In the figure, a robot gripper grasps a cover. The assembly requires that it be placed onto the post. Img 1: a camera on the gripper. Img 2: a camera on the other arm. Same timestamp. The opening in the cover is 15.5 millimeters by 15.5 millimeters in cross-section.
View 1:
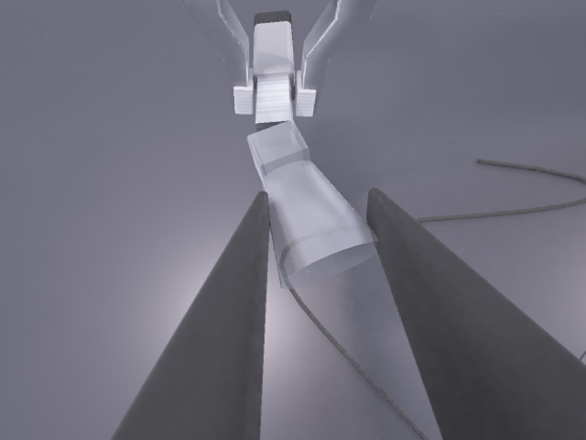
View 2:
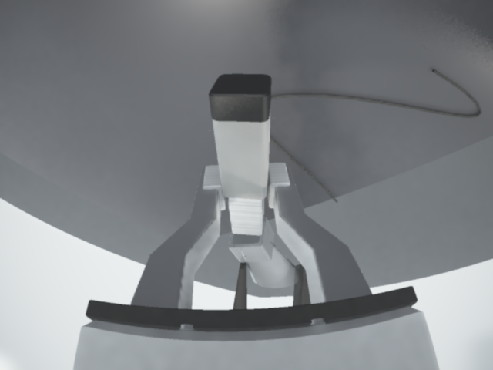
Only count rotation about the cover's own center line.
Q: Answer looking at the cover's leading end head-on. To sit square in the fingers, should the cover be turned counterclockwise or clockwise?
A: counterclockwise
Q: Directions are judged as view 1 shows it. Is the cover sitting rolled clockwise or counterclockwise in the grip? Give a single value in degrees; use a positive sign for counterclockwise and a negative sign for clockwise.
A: 6.4
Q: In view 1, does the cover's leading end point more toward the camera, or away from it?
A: away
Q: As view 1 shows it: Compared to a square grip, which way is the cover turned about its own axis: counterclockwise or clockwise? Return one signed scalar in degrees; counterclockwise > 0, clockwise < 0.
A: 6.4
